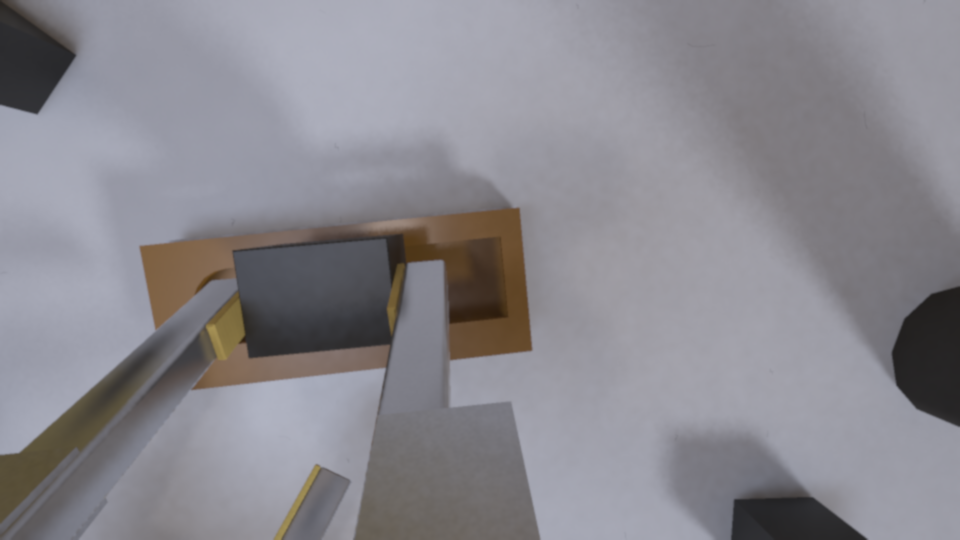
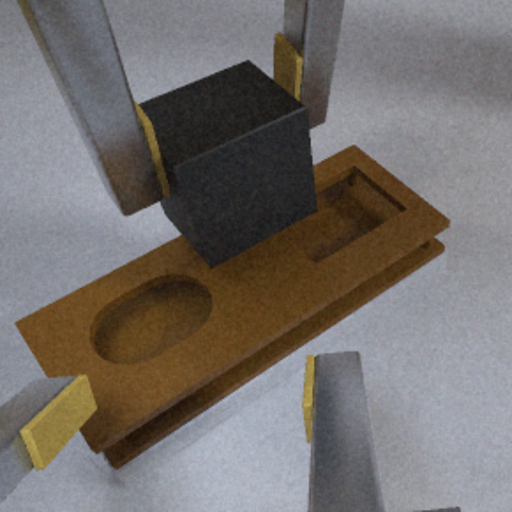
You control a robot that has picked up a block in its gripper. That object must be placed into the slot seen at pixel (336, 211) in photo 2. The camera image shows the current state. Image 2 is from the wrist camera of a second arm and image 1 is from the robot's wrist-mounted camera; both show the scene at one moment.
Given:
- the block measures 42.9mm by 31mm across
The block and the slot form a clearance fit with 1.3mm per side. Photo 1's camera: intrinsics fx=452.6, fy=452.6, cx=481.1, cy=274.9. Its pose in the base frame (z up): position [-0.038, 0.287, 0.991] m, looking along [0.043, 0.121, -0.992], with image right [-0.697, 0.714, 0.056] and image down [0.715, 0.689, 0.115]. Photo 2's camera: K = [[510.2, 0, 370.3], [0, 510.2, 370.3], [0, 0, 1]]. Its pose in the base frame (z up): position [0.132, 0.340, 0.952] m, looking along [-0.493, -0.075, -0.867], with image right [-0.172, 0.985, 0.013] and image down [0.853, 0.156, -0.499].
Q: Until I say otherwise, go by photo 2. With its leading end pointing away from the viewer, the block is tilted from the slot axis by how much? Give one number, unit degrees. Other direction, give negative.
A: 0
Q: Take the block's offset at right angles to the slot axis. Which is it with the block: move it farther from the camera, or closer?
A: Move it farther from the camera, 11.7 mm.
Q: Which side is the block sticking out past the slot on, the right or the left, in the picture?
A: left
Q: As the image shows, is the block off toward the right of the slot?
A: No
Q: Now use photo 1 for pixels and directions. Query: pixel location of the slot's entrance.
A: [449, 283]
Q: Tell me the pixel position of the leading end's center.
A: [349, 280]
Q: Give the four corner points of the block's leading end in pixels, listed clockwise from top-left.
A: [286, 244], [402, 234], [410, 315], [297, 325]
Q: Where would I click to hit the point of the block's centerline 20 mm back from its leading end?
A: [335, 288]
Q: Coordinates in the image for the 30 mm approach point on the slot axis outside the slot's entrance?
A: [447, 295]
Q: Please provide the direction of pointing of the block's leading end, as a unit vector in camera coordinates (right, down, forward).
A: [-0.06, -0.12, 0.99]
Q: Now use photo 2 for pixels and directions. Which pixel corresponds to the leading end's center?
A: [242, 214]
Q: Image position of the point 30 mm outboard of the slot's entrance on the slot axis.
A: [332, 144]
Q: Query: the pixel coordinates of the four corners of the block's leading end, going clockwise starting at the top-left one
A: [168, 216], [268, 167], [315, 212], [212, 268]
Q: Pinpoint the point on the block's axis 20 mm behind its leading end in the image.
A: [229, 166]
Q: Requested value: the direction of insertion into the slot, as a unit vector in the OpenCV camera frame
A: [-0.01, 0.50, 0.87]
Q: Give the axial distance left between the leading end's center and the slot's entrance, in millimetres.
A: 14.7
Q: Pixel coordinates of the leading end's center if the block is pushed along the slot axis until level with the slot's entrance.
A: [250, 244]
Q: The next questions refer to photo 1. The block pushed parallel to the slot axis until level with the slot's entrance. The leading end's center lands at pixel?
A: [358, 275]
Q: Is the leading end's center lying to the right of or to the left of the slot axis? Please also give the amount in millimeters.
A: 36.5 mm left
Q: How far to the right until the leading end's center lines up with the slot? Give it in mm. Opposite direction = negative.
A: 36.5
